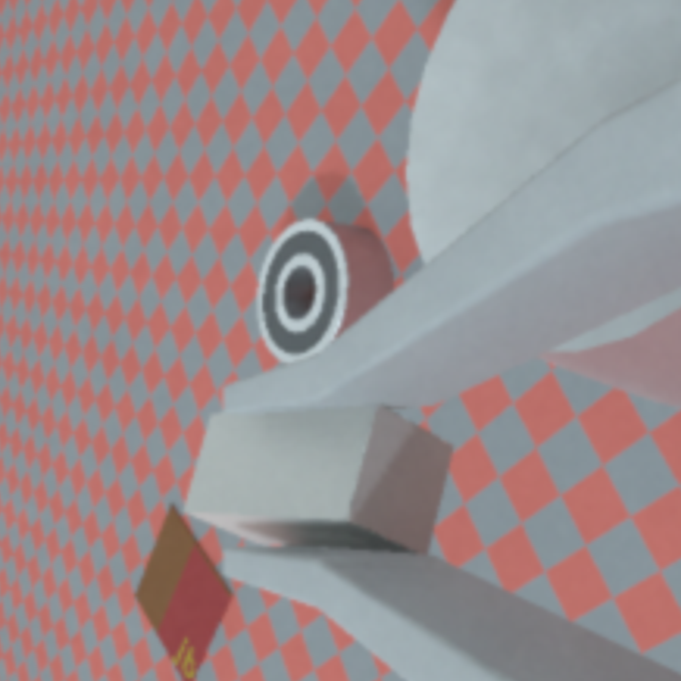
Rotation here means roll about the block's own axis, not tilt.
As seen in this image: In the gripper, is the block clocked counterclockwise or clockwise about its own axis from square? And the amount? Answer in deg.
20° clockwise
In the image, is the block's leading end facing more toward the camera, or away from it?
Away
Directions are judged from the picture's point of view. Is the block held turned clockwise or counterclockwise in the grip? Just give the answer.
Clockwise
